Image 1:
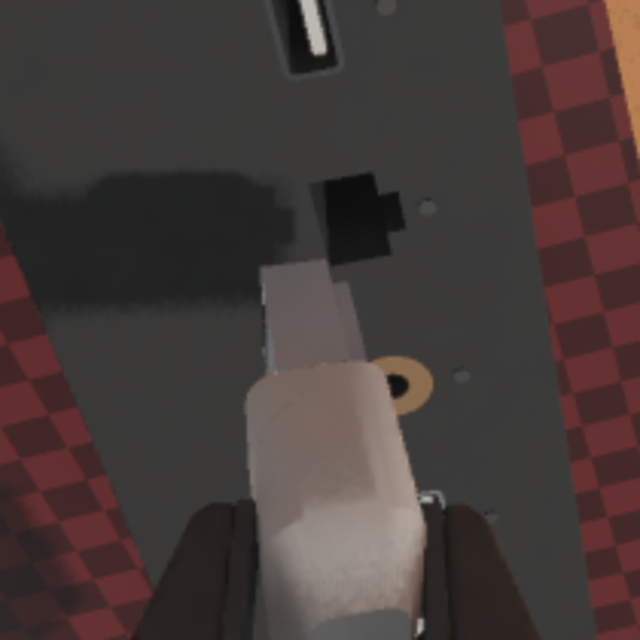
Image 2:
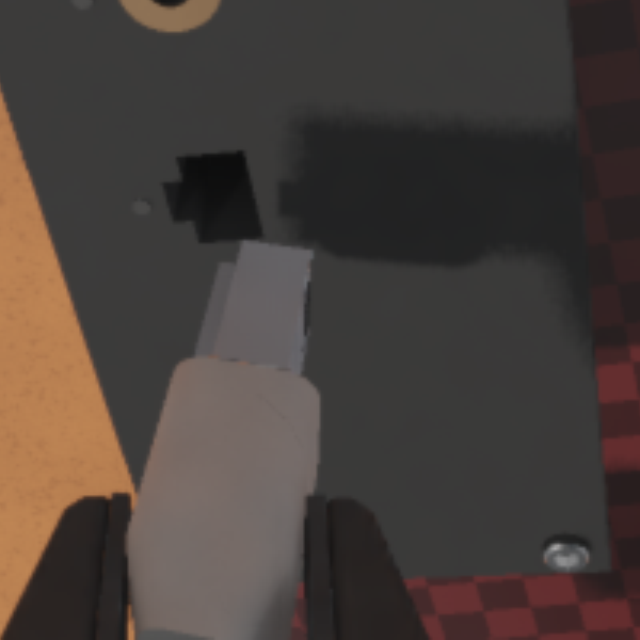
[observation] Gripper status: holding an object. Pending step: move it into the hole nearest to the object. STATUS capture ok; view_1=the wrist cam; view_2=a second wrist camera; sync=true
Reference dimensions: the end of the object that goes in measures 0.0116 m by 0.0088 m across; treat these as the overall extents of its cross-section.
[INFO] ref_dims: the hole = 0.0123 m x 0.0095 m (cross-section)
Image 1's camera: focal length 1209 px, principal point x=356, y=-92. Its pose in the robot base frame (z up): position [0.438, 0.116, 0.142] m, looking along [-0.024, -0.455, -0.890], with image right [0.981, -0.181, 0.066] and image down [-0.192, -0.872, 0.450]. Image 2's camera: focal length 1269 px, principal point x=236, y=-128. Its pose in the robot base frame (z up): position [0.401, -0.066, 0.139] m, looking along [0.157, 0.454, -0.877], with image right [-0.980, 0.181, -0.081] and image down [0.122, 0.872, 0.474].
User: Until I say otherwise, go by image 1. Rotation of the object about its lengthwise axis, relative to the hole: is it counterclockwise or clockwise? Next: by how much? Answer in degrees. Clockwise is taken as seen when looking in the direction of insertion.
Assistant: clockwise, 11 degrees

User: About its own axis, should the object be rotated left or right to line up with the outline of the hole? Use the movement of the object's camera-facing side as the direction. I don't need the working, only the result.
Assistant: left
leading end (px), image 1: x=294, y=305
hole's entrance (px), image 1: x=350, y=220
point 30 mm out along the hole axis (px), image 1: x=371, y=449
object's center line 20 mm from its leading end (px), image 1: x=325, y=469
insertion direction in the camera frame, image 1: [-0.07, -0.45, 0.89]
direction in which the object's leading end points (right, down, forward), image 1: [-0.18, -0.42, 0.89]
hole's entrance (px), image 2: x=220, y=198
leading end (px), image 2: x=276, y=286
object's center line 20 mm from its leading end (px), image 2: x=235, y=469
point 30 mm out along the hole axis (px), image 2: x=188, y=444
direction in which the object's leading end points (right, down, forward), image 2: [0.20, -0.48, 0.85]
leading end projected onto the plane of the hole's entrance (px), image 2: x=282, y=199
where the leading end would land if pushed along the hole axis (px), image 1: x=292, y=225

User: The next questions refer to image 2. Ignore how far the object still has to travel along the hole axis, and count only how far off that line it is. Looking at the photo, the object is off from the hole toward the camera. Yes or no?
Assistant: Yes
